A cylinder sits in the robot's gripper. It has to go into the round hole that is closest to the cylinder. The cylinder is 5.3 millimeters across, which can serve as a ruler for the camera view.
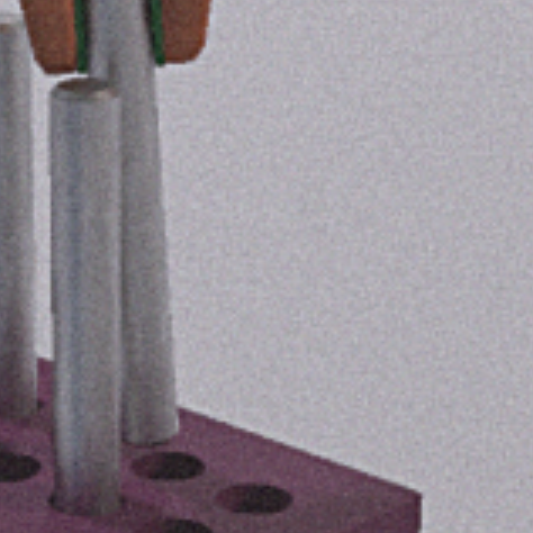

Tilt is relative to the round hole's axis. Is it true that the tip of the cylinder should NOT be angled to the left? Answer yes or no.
no
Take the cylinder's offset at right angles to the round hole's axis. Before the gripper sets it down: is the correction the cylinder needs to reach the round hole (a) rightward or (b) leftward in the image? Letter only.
a
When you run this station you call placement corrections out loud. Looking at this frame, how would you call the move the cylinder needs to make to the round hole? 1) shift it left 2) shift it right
2
